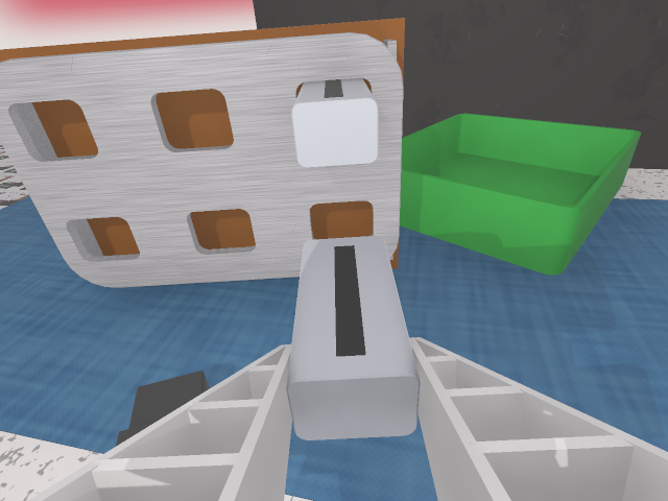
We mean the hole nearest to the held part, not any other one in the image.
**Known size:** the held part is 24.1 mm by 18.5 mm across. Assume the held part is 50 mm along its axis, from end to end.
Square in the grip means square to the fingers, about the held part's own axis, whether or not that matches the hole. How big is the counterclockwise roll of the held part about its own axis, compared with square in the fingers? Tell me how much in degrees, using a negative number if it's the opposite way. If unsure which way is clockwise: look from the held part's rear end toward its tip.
0

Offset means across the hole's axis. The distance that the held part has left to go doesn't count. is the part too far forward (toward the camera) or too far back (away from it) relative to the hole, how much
too far forward, 11 mm

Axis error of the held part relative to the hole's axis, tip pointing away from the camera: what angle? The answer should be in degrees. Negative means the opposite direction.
0
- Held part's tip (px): [345, 263]
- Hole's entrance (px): [342, 224]
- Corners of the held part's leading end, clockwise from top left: [302, 239], [385, 234], [385, 285], [308, 290]
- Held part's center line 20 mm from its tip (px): [348, 307]
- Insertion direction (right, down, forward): [-0.01, -0.53, 0.85]
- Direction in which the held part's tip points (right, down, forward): [-0.01, -0.53, 0.85]
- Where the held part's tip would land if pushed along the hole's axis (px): [341, 200]
